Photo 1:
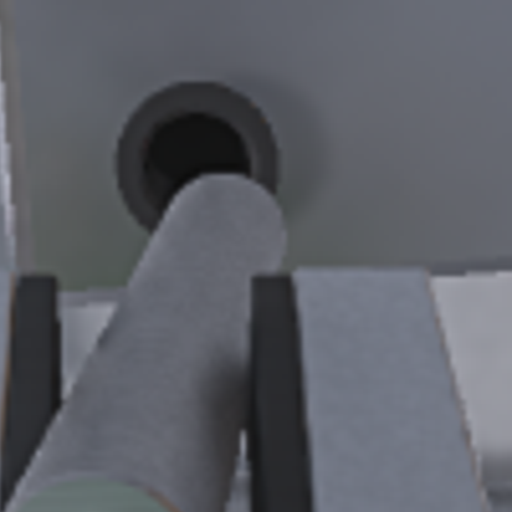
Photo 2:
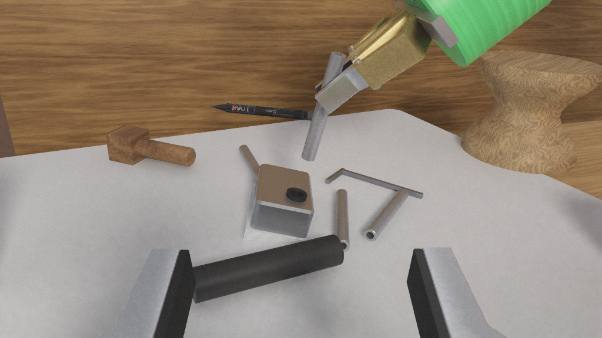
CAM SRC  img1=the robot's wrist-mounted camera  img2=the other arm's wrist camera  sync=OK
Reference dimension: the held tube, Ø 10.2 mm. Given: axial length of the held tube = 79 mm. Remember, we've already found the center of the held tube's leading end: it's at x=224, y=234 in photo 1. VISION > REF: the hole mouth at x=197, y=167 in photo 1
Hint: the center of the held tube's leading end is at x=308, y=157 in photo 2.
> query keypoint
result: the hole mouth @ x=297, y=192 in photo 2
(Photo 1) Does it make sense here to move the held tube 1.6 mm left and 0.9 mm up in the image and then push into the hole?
Not yet. Swing the held tube's tail end 6° right, pivoting on its tip. Then make that move, and slide it straight in.
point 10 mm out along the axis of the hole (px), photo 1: x=200, y=184
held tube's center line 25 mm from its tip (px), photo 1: x=198, y=304
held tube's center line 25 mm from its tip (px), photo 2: x=316, y=127
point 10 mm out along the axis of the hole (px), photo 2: x=300, y=181
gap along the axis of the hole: 29.6 mm
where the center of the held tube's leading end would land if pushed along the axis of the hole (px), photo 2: x=298, y=192
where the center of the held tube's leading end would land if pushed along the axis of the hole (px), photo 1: x=213, y=176
